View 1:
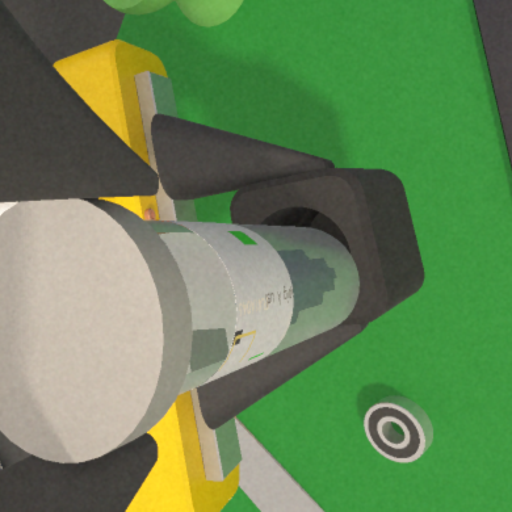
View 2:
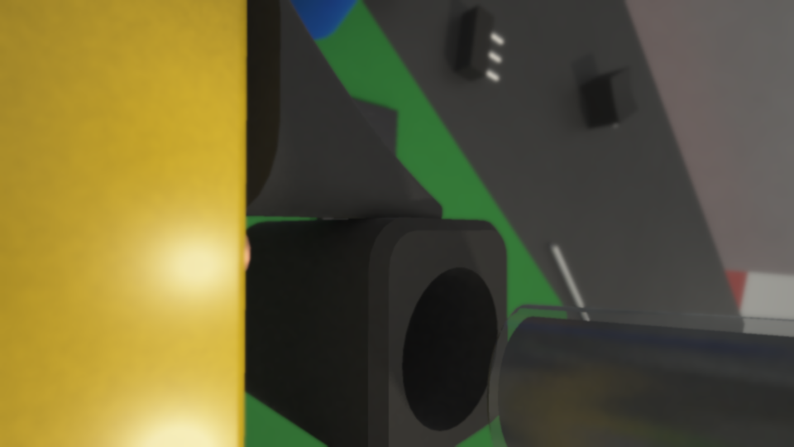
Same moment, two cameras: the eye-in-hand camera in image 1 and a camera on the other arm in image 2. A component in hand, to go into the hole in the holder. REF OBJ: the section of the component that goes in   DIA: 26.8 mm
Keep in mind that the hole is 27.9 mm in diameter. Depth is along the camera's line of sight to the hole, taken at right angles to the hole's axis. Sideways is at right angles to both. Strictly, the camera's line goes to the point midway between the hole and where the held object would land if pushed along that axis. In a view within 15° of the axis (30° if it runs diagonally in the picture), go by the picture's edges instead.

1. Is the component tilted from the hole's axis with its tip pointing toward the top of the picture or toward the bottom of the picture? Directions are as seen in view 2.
down
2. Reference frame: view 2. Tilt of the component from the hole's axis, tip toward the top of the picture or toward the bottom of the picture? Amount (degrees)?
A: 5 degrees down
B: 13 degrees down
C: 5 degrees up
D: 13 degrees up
A
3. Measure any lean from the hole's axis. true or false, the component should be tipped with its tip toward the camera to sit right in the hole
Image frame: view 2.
false
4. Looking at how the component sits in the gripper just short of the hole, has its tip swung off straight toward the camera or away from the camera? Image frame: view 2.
Its tip has swung 2° toward the camera.
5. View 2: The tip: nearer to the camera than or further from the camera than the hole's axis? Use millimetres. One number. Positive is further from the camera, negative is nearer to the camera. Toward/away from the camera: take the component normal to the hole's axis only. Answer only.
6
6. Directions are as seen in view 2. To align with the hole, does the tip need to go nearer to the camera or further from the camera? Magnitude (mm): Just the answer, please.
nearer, 6 mm
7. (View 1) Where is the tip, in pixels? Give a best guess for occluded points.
(305,279)
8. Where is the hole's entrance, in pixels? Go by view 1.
(298,256)
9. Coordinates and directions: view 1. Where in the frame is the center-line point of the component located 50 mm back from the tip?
(228,292)
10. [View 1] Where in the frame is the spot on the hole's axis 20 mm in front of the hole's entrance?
(270,265)
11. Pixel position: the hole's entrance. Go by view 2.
(456,346)
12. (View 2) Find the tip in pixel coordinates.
(521,385)
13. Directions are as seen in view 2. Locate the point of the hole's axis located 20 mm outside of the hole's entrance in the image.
(572,376)
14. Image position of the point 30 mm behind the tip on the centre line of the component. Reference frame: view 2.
(769,434)
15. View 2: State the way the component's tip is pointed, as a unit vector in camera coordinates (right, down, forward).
[-0.76, 0.08, 0.65]
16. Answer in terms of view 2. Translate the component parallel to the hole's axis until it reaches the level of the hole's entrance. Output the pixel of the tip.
(470,370)
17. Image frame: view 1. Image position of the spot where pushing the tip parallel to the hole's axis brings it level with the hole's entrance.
(318,274)
